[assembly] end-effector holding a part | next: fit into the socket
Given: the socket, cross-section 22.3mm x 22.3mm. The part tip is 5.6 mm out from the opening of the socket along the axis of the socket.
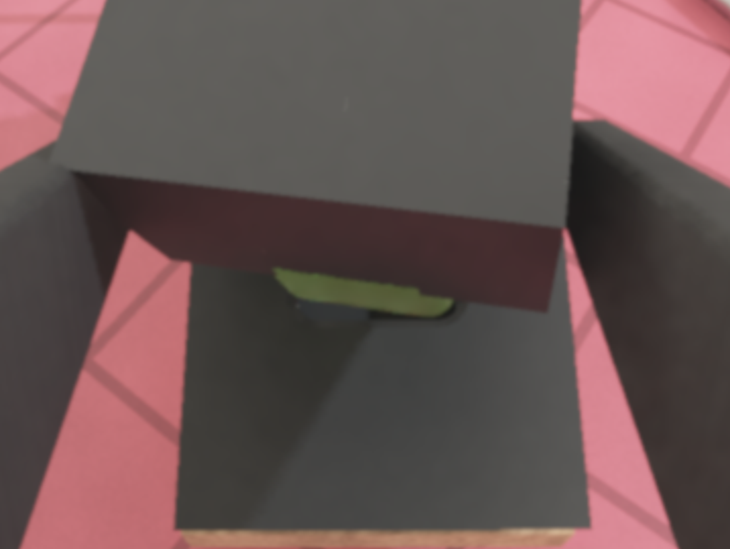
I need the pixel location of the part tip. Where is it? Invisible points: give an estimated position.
x=378, y=225
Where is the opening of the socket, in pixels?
x=377, y=235
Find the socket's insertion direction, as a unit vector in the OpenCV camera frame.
[0.00, 0.35, 0.94]
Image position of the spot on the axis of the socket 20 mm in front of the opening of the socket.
x=382, y=196
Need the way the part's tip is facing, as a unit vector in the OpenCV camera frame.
[0.17, 0.43, 0.89]
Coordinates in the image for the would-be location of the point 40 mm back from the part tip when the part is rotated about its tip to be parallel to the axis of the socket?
x=395, y=116
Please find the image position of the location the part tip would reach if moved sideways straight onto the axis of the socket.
x=378, y=225
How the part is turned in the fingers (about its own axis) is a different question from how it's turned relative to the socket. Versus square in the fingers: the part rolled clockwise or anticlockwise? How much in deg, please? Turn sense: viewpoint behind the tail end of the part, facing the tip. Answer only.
clockwise, 10°
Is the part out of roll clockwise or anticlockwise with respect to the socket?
clockwise
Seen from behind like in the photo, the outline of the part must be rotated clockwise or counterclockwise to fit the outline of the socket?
counterclockwise
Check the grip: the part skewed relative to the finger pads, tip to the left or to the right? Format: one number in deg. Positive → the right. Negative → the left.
10
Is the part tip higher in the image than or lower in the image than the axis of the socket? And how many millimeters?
higher, 0.1 mm
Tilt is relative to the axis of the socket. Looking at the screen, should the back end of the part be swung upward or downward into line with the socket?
downward
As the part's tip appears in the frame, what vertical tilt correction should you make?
Tip tilted up
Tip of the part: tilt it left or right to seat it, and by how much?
Left by 10°
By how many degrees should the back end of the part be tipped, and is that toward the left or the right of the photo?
10°, toward the right.
